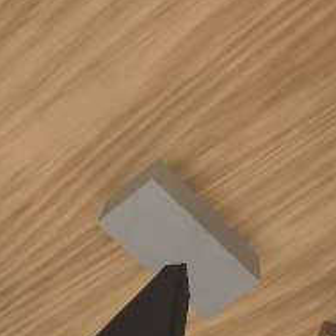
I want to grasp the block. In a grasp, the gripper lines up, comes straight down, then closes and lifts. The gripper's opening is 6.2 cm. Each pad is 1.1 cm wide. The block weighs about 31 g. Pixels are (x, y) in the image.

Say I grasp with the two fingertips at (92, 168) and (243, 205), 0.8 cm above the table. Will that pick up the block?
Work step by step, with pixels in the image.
Way in: clear.
The fingers overlap it by 1.0 cm from their tips.
They meet a corner or a slope.
That's too steep for friction to hold.
Answer: No.
